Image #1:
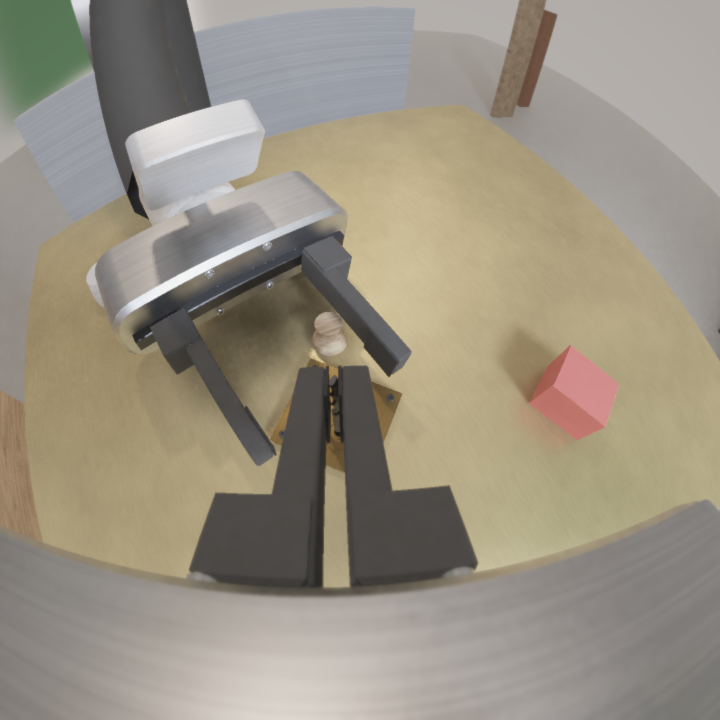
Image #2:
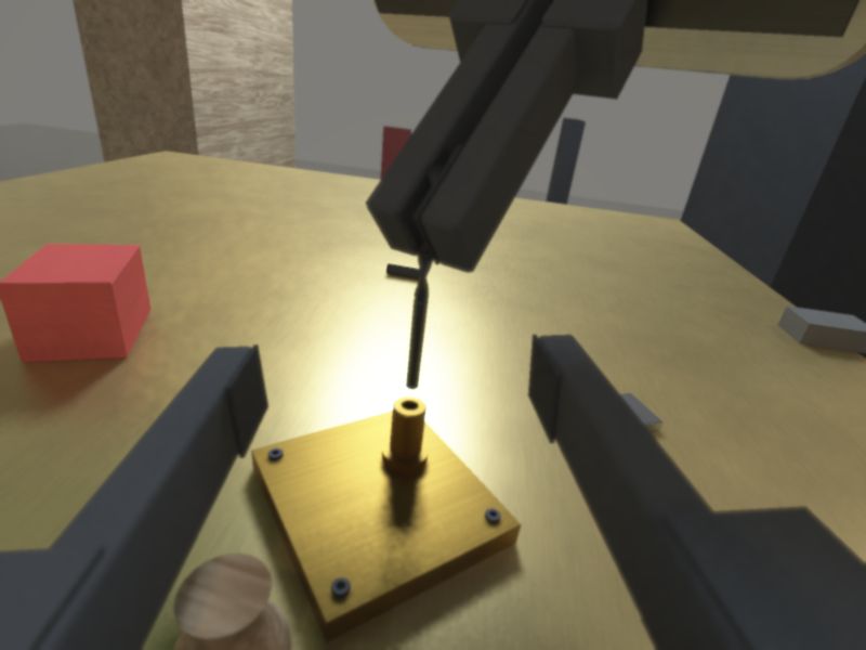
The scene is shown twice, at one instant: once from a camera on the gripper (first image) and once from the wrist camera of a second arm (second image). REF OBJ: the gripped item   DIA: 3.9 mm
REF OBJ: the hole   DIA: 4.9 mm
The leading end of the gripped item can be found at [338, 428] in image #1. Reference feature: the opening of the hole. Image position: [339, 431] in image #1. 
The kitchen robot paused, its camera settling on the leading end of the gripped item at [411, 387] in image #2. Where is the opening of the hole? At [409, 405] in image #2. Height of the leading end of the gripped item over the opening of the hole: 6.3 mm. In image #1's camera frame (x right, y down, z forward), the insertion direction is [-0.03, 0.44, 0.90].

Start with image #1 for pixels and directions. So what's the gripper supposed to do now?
It's lined up and straight, so slide it straight in.
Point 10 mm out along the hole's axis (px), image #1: [338, 426]
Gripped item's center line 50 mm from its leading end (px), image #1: [333, 390]
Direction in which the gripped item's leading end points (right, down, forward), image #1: [-0.03, 0.44, 0.90]
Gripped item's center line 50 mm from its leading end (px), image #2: [430, 206]
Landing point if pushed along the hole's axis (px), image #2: [410, 405]
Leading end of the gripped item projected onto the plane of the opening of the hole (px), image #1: [338, 431]
